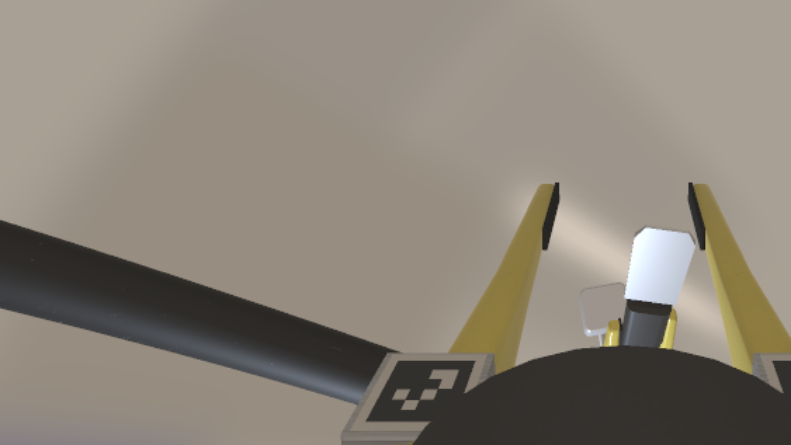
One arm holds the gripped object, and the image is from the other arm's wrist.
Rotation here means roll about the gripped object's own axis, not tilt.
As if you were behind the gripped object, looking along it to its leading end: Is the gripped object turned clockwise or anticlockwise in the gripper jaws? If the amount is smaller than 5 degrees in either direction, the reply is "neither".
Anticlockwise
